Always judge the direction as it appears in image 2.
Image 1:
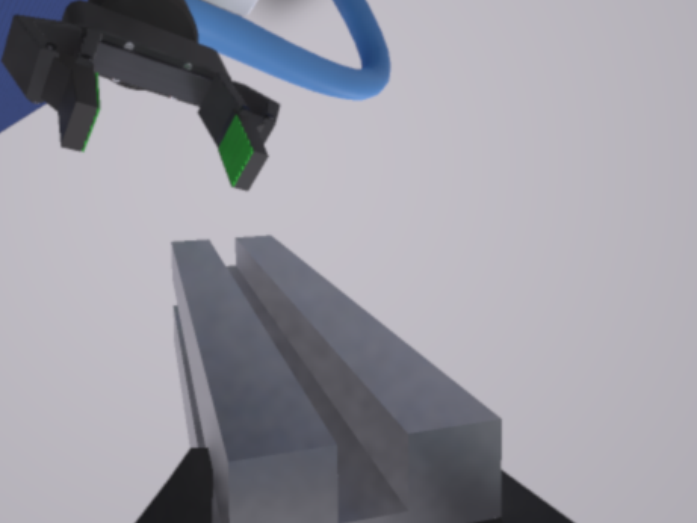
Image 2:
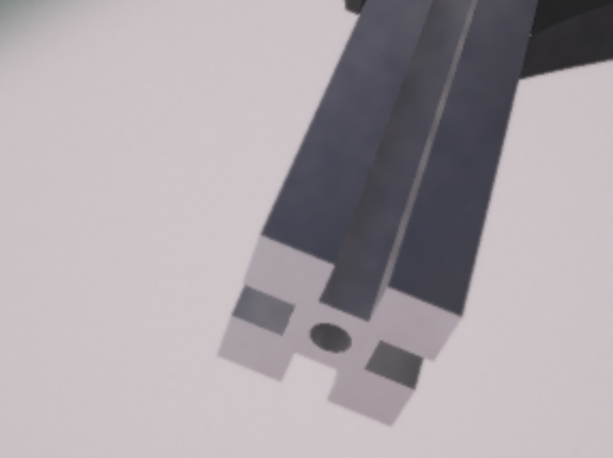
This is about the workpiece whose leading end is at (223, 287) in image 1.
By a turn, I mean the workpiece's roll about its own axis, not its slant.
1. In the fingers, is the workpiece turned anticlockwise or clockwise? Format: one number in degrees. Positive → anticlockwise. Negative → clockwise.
-4
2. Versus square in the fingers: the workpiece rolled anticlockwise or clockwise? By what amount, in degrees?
4° clockwise
